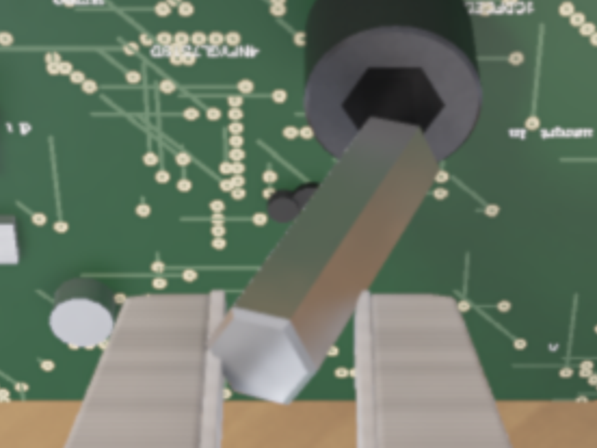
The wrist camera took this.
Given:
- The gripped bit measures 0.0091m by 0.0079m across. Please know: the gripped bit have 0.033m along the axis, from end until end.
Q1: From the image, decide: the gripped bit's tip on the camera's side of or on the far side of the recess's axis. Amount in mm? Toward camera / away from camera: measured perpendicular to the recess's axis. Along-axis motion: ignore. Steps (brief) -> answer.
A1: Tip at [394, 157], recess at [393, 105]
Gap along the axis ≈ 5.0 mm
Pushed straight in, it lands at [392, 125]
Its miss has a component of 20.0 px away from the camera
Scale that way ≈ 8.97 px/mm
Offset = 20.0 / 8.97 = 2.2 mm
Answer: far side, 2.2 mm
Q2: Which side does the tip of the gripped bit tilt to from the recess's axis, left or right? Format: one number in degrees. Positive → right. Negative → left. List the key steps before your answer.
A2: Tip at [394, 157]
30 mm back along its center line: [271, 340]
If it were straight, that would be at [410, 388]
The difference has a component of 134.5 px left
At about 13.11 px/mm, that's 134.5 / 13.11 = 10.3 mm
Its back end leans asin(10.3 / 30) = 20° that way, so its tip points right
Answer: 20
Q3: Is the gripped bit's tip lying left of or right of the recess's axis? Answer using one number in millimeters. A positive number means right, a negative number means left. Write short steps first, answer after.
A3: Tip at [394, 157], recess at [393, 105]
Gap along the axis ≈ 5.0 mm
Pushed straight in, it lands at [392, 125]
Its miss has a component of 2.1 px left
Scale that way ≈ 10.88 px/mm
Offset = 2.1 / 10.88 = 0.2 mm
Answer: -0.2
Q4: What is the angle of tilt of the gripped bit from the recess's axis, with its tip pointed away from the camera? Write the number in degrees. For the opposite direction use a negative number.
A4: 8
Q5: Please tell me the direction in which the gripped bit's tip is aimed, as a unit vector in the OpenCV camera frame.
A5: [0.35, -0.50, 0.79]
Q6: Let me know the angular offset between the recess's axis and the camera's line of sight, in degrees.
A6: 34 deg
